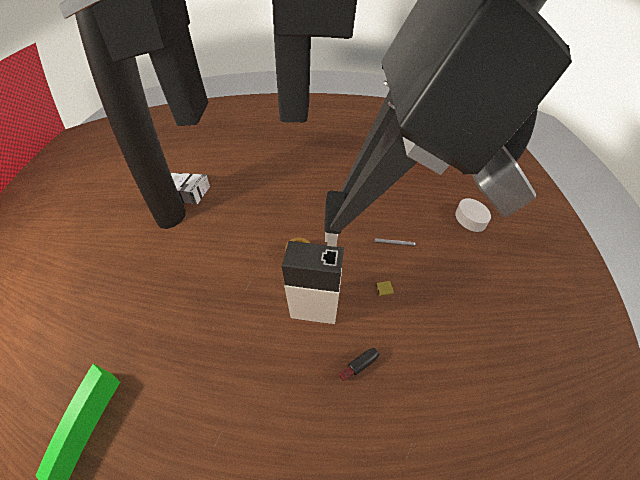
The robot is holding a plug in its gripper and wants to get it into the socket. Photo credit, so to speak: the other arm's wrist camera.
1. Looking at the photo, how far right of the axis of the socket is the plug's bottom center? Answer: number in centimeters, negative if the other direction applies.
0.1
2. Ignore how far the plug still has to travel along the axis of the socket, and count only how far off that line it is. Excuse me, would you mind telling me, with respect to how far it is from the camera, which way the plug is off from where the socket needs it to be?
Too far from the camera
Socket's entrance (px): (330, 257)
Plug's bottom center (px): (332, 240)
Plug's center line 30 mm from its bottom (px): (334, 209)
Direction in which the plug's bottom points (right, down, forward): [-0.01, 0.66, 0.76]
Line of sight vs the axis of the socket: 37°
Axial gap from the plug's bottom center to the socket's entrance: 1.3 cm
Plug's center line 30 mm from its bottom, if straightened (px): (334, 209)
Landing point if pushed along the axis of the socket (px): (332, 251)
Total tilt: 0°
